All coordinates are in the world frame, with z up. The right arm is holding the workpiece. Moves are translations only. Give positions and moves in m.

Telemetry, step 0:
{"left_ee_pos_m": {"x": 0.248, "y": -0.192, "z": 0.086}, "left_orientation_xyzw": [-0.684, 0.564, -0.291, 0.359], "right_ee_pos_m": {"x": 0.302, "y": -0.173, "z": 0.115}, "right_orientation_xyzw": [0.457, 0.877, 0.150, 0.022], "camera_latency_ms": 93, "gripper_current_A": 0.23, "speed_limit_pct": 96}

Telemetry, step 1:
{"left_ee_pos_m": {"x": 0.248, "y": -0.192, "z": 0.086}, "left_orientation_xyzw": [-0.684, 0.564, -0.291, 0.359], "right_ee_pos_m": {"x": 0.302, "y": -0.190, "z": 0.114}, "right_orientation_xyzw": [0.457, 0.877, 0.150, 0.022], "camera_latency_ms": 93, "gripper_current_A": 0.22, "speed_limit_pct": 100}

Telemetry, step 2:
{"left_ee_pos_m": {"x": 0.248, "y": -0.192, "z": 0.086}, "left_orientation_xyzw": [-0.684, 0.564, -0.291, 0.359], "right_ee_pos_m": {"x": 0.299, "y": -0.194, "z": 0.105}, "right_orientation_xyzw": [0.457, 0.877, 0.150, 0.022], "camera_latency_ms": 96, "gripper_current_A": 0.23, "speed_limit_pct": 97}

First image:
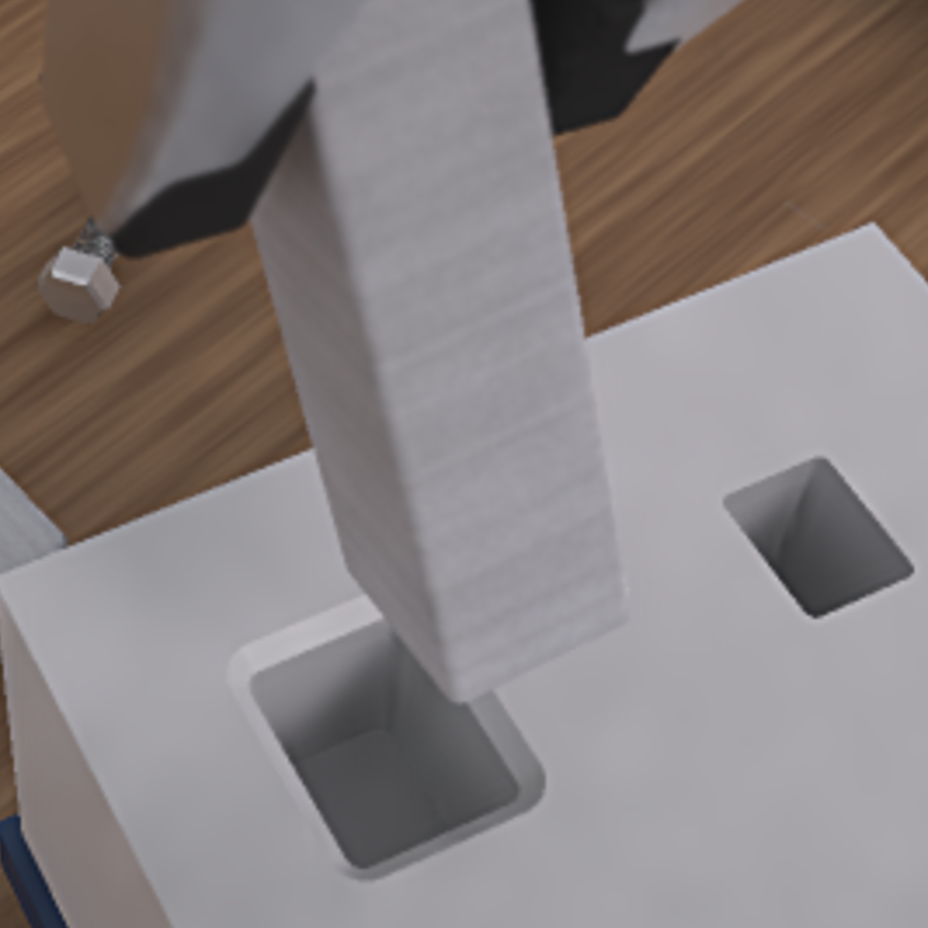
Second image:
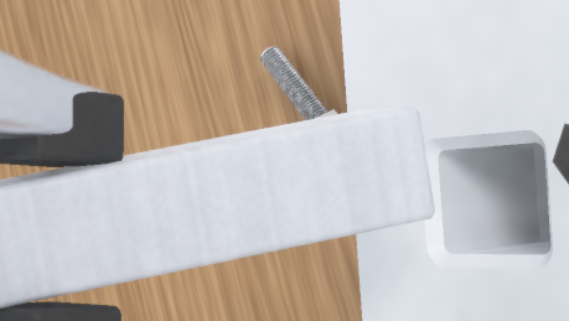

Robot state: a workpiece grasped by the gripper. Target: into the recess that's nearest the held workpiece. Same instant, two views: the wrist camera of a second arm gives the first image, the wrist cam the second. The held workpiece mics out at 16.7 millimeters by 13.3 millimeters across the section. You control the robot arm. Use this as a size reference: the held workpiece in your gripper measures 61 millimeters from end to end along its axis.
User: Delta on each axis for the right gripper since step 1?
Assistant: {"x": -0.003, "y": -0.004, "z": -0.009}

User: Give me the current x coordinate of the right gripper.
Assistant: 0.299

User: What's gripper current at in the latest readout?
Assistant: 0.23 A

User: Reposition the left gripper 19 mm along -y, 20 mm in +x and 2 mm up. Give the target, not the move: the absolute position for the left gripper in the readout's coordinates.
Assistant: {"x": 0.268, "y": -0.211, "z": 0.088}
